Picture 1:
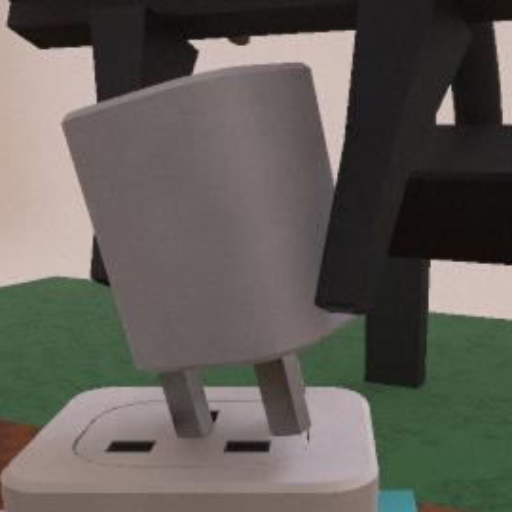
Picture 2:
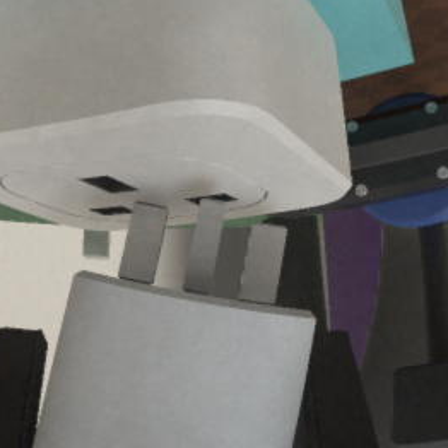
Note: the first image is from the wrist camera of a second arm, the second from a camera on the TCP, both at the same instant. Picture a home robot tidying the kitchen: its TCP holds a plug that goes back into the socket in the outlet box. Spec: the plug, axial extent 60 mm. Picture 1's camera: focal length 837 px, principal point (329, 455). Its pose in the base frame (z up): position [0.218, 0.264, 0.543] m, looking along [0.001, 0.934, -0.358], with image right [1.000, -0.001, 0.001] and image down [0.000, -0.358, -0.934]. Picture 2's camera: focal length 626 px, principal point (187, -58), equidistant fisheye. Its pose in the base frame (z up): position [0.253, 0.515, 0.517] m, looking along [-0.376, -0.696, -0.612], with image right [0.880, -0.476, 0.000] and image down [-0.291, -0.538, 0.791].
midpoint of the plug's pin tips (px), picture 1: (269, 415)
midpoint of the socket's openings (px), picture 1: (196, 430)
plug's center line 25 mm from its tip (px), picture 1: (237, 289)
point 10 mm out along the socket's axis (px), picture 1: (193, 381)
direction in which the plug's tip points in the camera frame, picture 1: [0.21, 0.92, 0.34]
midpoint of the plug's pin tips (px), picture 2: (212, 209)
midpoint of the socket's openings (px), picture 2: (133, 195)
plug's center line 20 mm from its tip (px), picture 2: (189, 321)
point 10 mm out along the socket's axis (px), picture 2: (131, 248)
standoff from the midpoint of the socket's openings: 0.0038 m
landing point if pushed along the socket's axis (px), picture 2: (211, 188)
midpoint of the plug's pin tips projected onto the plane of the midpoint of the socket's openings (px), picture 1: (269, 433)

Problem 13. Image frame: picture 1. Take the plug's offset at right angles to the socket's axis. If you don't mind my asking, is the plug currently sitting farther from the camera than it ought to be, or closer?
closer

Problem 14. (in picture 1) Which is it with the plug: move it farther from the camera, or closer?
Move it farther from the camera, 3.9 mm.

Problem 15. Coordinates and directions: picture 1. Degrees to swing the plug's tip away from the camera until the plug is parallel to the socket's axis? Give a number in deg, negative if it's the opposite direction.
2

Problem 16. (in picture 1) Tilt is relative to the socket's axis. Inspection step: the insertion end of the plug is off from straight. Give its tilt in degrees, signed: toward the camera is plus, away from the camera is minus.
2°

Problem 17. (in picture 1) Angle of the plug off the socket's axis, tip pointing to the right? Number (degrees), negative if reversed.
12

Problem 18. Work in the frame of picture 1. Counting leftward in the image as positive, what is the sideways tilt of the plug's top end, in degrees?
12°

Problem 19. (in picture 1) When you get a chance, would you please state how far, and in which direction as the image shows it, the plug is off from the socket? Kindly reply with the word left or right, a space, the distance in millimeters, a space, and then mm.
right 14.3 mm

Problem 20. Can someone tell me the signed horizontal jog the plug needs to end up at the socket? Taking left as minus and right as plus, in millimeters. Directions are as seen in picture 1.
-14.3 mm

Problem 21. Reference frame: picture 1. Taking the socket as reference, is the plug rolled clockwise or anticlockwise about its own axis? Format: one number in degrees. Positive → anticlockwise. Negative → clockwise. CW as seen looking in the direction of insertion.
-28

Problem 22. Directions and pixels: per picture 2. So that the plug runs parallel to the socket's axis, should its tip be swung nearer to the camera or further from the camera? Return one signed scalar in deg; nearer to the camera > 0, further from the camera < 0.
-6

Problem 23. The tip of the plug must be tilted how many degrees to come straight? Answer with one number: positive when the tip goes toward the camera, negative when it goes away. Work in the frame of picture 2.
-6°
